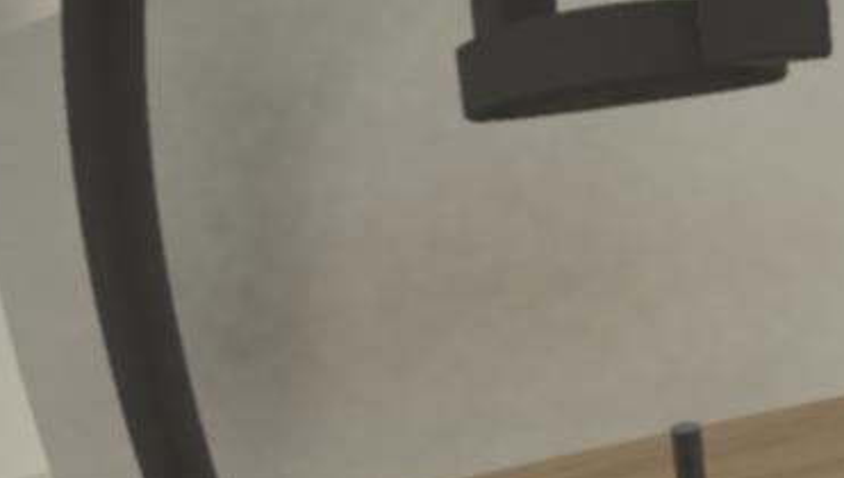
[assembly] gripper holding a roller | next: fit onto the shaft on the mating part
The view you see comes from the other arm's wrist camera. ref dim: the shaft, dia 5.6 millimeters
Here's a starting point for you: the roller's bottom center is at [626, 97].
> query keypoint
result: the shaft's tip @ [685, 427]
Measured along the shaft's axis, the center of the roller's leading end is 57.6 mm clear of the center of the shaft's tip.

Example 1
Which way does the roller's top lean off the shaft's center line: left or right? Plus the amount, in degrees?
1 degree left
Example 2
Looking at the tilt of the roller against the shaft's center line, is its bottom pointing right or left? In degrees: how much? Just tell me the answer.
1 degree right
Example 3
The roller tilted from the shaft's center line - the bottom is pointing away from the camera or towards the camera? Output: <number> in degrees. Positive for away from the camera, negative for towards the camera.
-2
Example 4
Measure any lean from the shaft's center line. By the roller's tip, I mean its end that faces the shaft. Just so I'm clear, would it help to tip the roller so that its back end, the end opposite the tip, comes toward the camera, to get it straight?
Yes
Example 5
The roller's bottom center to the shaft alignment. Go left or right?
right
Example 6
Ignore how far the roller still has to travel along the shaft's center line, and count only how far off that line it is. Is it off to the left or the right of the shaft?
left
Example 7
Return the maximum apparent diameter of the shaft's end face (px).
31
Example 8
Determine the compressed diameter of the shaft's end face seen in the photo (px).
11
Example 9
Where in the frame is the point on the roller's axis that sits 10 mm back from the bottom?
[619, 36]
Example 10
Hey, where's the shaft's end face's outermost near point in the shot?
[686, 432]
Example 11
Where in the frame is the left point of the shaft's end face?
[669, 429]
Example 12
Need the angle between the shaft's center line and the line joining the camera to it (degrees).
70
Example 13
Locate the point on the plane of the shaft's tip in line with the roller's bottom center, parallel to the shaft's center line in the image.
[663, 435]
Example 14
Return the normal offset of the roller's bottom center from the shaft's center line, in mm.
5
